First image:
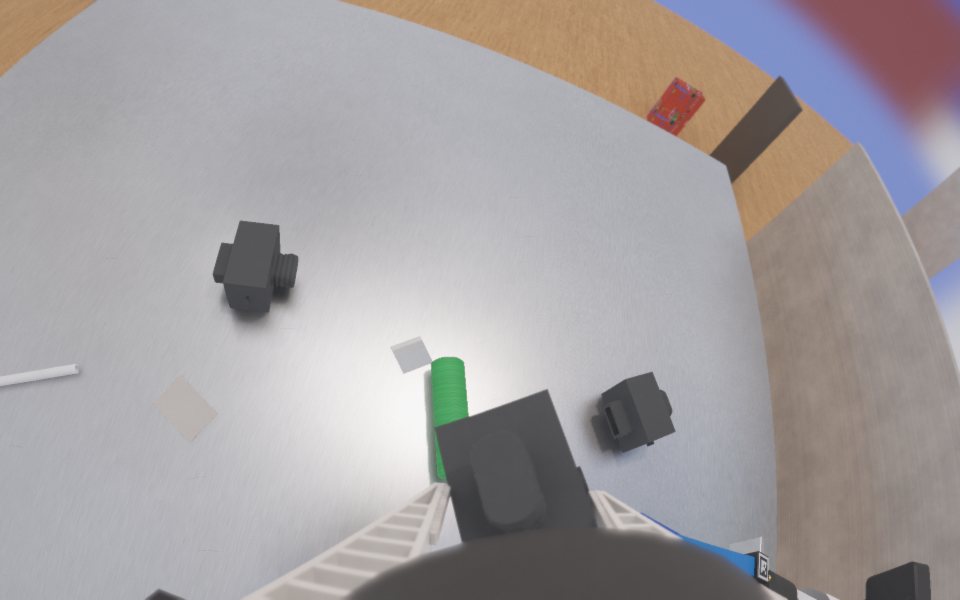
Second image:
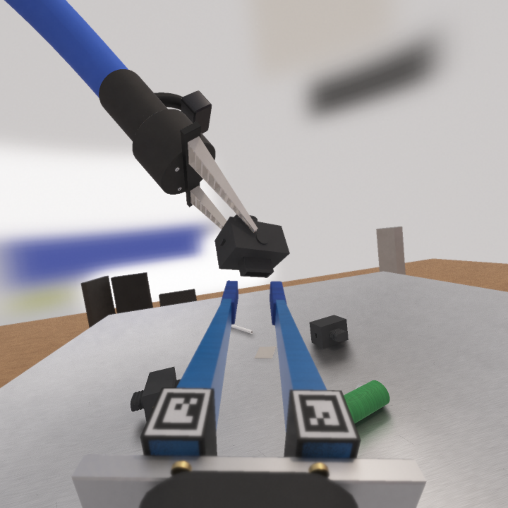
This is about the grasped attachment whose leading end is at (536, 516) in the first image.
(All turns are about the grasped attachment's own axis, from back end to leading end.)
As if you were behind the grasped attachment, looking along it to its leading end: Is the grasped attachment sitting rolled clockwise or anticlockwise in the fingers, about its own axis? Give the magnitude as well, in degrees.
19° anticlockwise

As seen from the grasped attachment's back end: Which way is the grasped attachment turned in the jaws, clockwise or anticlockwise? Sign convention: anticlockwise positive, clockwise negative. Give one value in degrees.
+19

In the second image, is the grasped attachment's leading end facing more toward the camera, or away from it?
toward

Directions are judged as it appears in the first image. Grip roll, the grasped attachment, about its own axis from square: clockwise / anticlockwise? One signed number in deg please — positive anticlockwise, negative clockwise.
+19
